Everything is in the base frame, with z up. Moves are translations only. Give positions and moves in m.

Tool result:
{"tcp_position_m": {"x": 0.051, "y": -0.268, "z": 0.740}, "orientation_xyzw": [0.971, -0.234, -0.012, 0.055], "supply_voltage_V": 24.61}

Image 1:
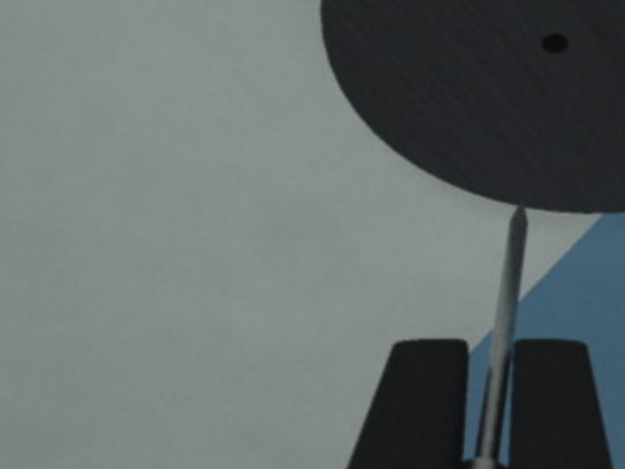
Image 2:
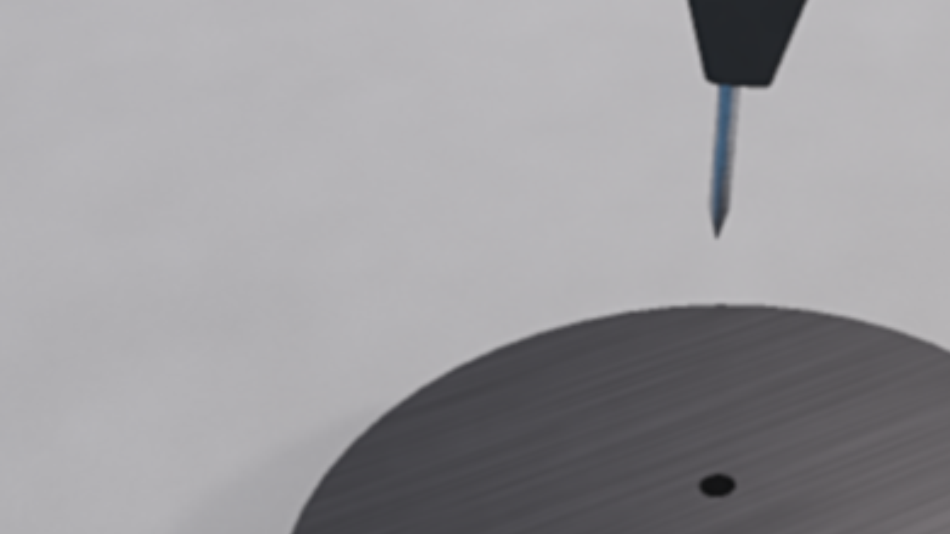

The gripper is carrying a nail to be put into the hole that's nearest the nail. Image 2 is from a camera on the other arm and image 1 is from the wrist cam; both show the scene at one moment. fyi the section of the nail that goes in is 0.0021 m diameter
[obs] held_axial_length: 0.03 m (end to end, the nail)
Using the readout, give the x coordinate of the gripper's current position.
0.051 m
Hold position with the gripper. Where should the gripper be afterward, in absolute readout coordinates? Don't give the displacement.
{"x": 0.051, "y": -0.268, "z": 0.740}
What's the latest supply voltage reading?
24.61 V
